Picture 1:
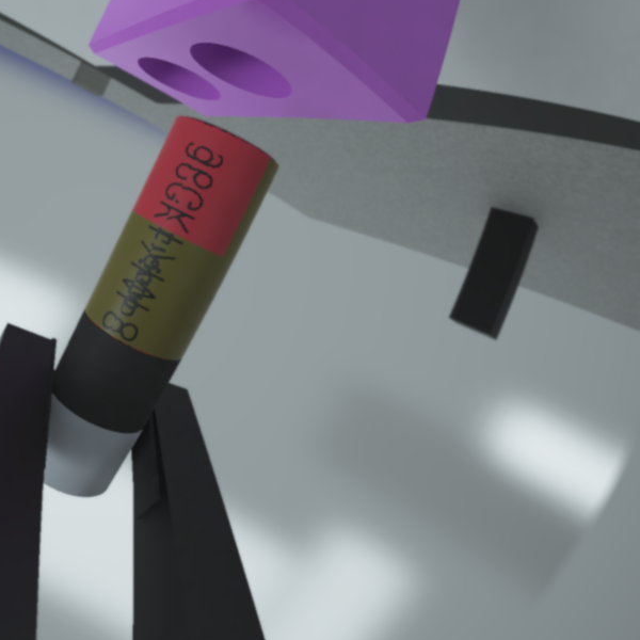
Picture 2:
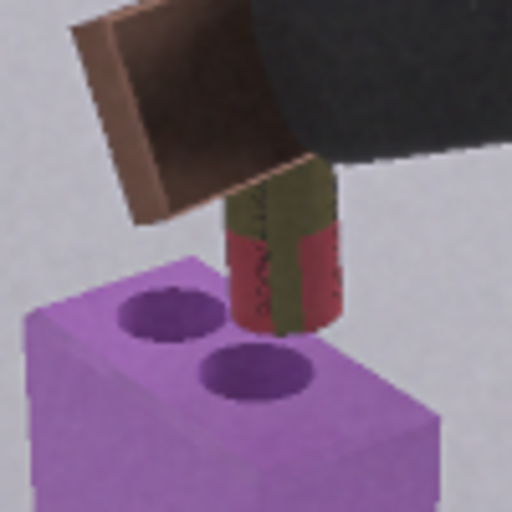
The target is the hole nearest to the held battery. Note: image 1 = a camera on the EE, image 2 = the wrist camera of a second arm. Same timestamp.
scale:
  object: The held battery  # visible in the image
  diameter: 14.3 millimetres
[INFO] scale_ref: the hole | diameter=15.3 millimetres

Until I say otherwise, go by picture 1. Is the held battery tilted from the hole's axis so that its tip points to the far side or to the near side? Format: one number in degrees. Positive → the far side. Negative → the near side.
-4.4
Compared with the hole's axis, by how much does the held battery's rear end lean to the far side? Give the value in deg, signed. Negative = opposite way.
+4.4
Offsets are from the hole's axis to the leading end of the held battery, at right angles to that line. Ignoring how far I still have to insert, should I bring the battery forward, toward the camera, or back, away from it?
I should bring it back.
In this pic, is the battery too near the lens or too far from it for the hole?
Too near
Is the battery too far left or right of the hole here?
right
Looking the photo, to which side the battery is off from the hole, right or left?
Right
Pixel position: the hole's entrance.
(240, 71)
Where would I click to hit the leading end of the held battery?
(229, 139)
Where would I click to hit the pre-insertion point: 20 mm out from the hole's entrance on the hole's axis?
(183, 201)
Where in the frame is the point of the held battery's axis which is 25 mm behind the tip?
(142, 315)
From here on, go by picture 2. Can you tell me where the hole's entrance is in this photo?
(255, 371)
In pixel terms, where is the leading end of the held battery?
(287, 313)
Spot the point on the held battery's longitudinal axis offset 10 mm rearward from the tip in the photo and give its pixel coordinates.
(282, 241)
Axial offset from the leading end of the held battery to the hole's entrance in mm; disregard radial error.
10.9 mm
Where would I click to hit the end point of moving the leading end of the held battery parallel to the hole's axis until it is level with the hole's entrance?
(287, 388)
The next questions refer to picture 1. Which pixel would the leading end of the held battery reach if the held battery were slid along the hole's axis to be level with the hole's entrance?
(260, 65)
